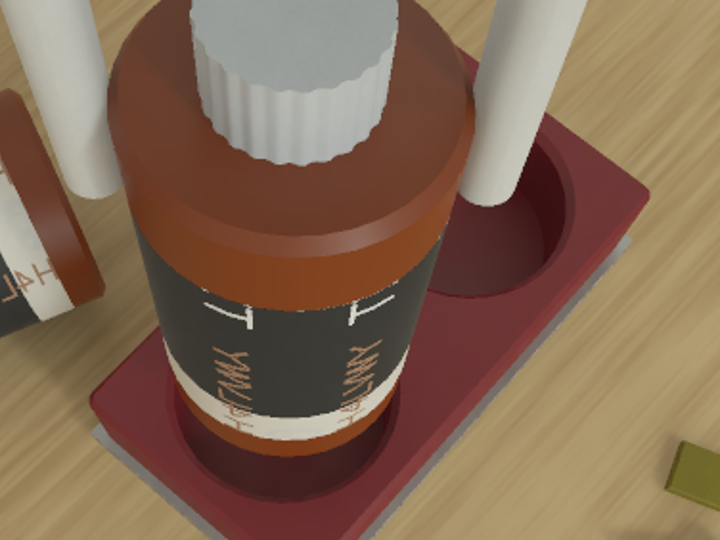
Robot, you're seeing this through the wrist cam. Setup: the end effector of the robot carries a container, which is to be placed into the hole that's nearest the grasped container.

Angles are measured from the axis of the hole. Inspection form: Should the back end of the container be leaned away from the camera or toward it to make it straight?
The back end should be leaned 4° toward the camera.

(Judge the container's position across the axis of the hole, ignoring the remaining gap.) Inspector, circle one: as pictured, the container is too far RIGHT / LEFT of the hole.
Right

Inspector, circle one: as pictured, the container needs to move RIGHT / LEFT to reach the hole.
Left

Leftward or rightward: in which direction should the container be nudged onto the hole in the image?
Leftward
